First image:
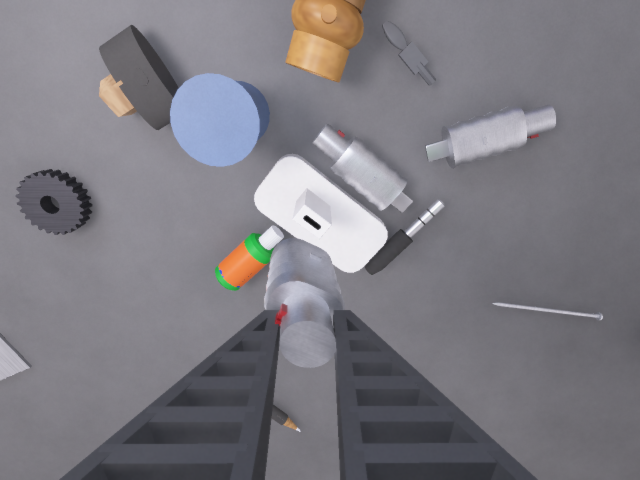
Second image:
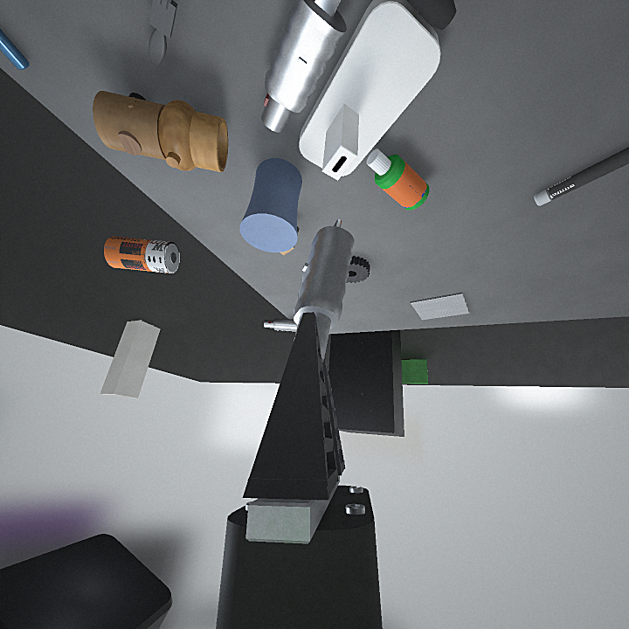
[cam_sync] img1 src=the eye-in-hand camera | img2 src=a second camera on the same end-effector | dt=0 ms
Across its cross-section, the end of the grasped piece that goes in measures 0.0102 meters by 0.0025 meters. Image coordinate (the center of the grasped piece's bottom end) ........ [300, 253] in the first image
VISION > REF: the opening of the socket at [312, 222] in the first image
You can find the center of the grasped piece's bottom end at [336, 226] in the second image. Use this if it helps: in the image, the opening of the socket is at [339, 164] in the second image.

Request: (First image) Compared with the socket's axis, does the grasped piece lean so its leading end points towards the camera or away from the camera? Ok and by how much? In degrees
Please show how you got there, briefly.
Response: Leading end at [300, 253]
50 mm back along its center line: [305, 308]
If it were straight, that would be at [293, 323]
The difference has a component of 15.4 px towards the camera
At about 2.82 px/mm, that's 15.4 / 2.82 = 5.5 mm
Its back end leans asin(5.5 / 50) = 6° that way, so its leading end points away from the camera
=> 6° away
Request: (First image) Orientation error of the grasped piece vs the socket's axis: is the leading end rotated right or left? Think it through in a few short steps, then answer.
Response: Leading end at [300, 253]
50 mm back along its center line: [305, 308]
If it were straight, that would be at [293, 323]
The difference has a component of 10.9 px right
At about 3.35 px/mm, that's 10.9 / 3.35 = 3.3 mm
Its back end leans asin(3.3 / 50) = 4° that way, so its leading end points left
=> left
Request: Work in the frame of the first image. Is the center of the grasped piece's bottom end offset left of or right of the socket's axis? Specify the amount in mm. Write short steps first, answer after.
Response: Leading end at [300, 253], socket at [312, 222]
Gap along the axis ≈ 38.4 mm
Pushed straight in, it lands at [304, 222]
Its miss has a component of 7.8 px left
Scale that way ≈ 1.91 px/mm
Offset = 7.8 / 1.91 = 4.1 mm
=> 4.1 mm left
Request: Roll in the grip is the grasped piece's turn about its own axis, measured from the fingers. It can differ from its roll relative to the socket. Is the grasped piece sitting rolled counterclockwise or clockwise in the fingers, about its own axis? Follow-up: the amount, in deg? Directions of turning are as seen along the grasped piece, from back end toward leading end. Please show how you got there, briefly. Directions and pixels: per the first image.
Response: Across its leading end, its midline runs from [290, 248] to [311, 258]
Square in the fingers, that would run from [289, 253] to [312, 253]
So it's rolled about 27° clockwise
=> 27° clockwise
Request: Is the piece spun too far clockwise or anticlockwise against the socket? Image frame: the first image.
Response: anticlockwise
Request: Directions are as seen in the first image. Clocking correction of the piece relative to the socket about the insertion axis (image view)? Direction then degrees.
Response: CW 11 deg
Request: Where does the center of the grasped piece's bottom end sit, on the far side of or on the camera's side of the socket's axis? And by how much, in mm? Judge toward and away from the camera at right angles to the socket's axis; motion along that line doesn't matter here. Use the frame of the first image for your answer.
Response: 0.4 mm to the far side
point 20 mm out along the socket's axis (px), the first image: [311, 237]
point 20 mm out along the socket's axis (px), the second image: [337, 191]
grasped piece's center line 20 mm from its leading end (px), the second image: [329, 257]
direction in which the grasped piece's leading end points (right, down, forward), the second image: [0.20, -0.88, 0.44]
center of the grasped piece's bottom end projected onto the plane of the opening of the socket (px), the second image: [339, 171]
